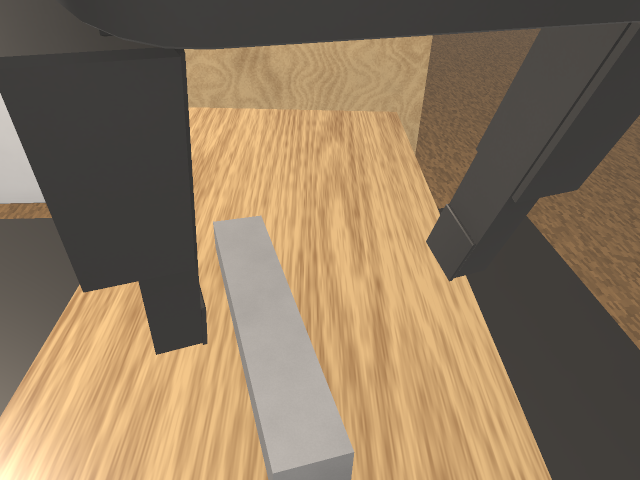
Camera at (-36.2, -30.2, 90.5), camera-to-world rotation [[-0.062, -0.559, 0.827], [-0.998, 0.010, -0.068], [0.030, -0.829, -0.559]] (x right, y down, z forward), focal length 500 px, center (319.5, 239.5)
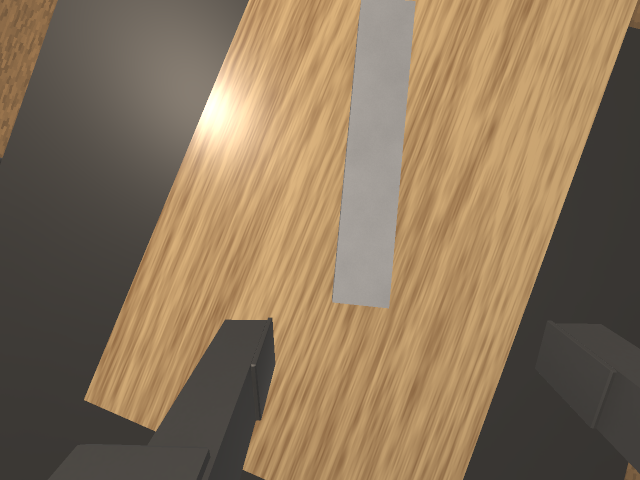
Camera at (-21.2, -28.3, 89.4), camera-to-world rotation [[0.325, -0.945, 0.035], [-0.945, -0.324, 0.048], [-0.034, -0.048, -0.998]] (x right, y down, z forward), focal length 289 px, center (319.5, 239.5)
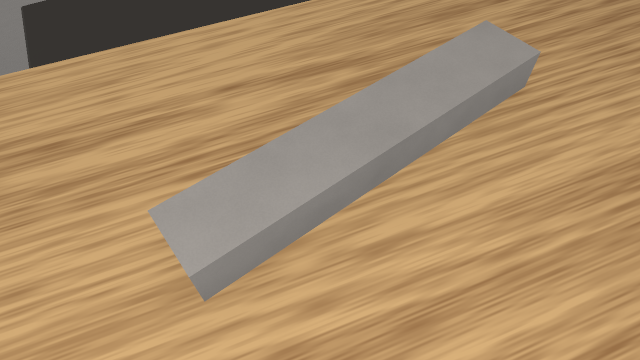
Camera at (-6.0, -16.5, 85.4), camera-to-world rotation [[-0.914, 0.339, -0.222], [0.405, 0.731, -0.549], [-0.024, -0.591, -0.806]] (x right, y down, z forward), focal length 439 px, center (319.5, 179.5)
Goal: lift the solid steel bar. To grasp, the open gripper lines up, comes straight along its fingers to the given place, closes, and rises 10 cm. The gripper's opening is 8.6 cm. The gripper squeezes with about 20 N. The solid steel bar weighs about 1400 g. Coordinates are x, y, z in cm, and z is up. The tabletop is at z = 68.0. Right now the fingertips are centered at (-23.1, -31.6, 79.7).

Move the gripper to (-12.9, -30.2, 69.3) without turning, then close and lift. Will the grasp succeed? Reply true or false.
true
